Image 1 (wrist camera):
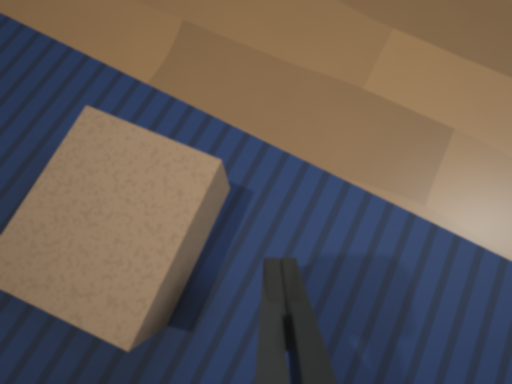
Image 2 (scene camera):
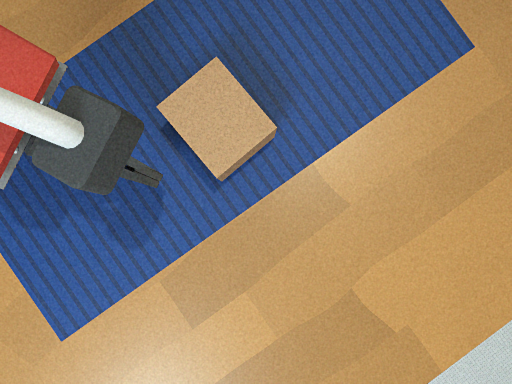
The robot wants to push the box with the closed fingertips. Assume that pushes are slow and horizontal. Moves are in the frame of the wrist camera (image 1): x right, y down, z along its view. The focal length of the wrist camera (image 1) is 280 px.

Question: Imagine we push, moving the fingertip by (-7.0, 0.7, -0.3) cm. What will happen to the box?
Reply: It slides, and turns clockwise by about 30° (seen from above).

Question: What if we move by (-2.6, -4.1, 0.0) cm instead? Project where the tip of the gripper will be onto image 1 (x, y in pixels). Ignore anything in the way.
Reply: (213, 170)

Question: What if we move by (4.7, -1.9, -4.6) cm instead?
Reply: (501, 252)
